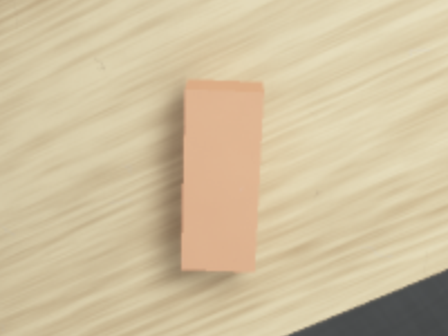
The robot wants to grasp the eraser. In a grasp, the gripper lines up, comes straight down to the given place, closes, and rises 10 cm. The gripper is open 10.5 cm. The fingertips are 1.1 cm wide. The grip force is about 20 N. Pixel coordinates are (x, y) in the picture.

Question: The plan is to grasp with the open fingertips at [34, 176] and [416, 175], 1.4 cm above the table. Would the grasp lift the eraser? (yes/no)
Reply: no
